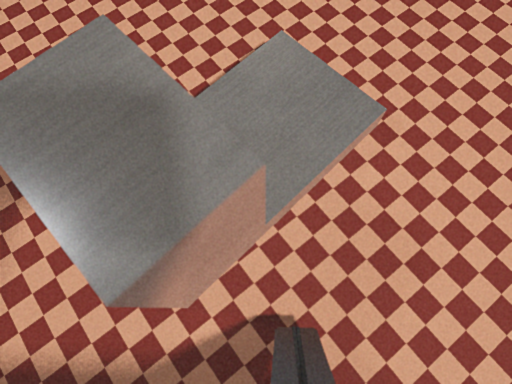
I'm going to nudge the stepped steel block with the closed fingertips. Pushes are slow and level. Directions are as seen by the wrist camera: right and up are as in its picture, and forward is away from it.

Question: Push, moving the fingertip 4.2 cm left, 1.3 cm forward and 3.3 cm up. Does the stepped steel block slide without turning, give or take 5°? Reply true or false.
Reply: false

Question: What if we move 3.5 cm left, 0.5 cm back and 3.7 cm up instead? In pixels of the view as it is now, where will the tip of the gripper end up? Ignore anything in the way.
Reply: [186, 223]
